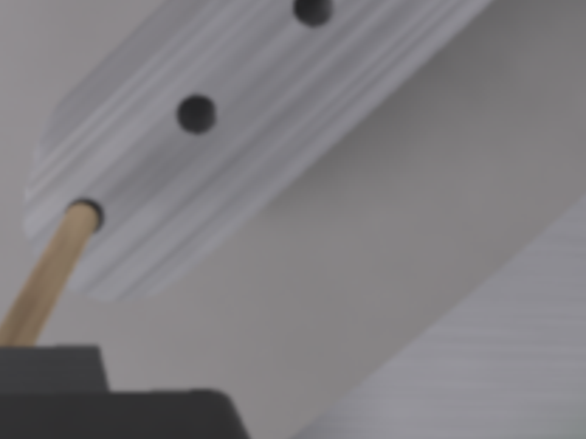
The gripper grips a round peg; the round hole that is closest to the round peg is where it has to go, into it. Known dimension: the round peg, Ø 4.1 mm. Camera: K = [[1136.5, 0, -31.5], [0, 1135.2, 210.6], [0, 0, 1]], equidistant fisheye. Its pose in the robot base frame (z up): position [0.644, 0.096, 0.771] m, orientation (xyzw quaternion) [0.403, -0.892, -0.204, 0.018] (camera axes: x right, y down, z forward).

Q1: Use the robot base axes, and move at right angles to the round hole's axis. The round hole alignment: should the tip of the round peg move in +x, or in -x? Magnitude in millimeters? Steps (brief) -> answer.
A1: Move right ≈ 0.4 mm, along [-0.72, -0.69, 0.00]
Move away from the camera ≈ 2.1 mm, along [-0.69, 0.72, 0.00]
x: 0.4 × -0.72 + 2.1 × -0.69 = -1.7 mm
Final answer: -x, 1.7 mm
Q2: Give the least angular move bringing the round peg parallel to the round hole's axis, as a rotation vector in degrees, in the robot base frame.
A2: [6, -7, 0]
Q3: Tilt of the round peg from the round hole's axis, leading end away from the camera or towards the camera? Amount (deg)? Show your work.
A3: Leading end at x=81, y=219
30 mm back along its center line: x=23, y=324
If it were straight, that would be at x=69, y=332
The difference has a component of 1.4 px towards the camera
At about 8.55 px/mm, that's 1.4 / 8.55 = 0.2 mm
Its back end leans asin(0.2 / 30) = 0° that way
Final answer: 0°
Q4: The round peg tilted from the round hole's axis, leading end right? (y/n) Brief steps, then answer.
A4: Leading end at x=81, y=219
30 mm back along its center line: x=23, y=324
If it were straight, that would be at x=69, y=332
The difference has a component of 46.2 px left
At about 9.74 px/mm, that's 46.2 / 9.74 = 4.7 mm
Its back end leans asin(4.7 / 30) = 9° that way, so its leading end points right
Final answer: yes
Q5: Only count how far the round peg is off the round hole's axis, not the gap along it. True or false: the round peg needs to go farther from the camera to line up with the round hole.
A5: True
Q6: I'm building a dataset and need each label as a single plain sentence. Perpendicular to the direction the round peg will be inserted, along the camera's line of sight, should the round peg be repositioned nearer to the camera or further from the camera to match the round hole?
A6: It should be repositioned further from the camera.
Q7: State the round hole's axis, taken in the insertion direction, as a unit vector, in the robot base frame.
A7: [0.00, 0.00, -1.00]
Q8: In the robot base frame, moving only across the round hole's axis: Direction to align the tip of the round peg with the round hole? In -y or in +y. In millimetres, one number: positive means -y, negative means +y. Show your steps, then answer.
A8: Move right ≈ 0.4 mm, along [-0.72, -0.69, 0.00]
Move away from the camera ≈ 2.1 mm, along [-0.69, 0.72, 0.00]
y: 0.4 × -0.69 + 2.1 × 0.72 = 1.2 mm
Final answer: -1.2
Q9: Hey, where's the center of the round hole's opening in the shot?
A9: x=85, y=216
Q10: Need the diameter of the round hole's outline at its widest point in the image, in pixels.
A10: 41 px
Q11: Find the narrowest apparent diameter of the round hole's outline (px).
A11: 37 px
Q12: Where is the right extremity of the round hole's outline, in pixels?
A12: x=105, y=219
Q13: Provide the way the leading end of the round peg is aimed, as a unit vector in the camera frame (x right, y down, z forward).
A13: [0.29, -0.35, 0.89]
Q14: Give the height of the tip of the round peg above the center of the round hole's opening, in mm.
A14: 6.0 mm
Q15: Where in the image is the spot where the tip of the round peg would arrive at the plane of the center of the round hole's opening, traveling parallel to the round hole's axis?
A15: x=83, y=201
